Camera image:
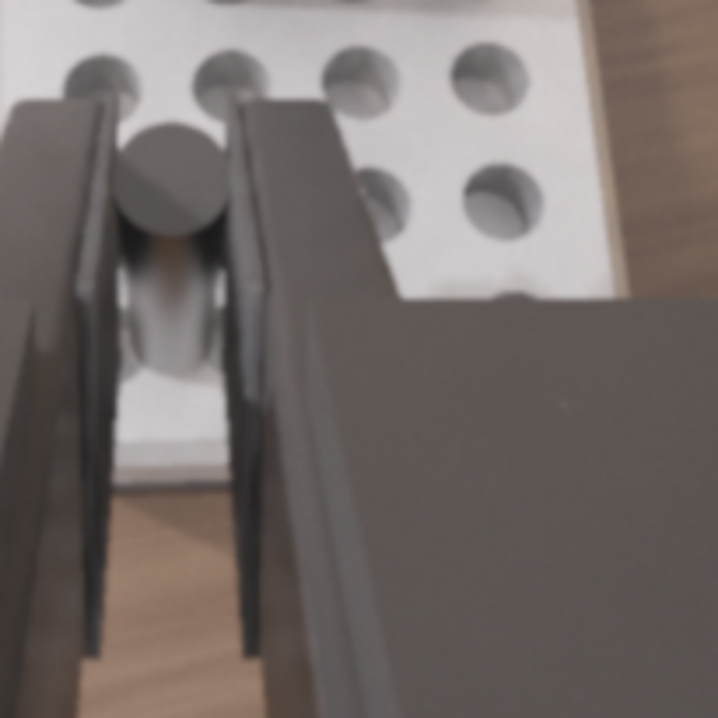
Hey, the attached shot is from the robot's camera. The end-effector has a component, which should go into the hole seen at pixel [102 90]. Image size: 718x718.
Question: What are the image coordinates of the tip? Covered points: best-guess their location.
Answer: (171, 335)
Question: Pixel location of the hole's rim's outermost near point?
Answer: (104, 128)
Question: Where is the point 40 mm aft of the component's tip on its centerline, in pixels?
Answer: (171, 193)
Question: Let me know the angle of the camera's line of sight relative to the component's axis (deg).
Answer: 13 deg
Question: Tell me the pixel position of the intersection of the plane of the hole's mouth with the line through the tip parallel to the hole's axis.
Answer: (171, 339)
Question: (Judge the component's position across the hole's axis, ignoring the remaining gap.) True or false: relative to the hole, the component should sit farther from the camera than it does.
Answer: True
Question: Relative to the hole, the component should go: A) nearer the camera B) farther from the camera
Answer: B
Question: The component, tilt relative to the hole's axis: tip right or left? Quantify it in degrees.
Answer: 0 deg
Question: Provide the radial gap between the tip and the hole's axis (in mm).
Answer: 24.9 mm
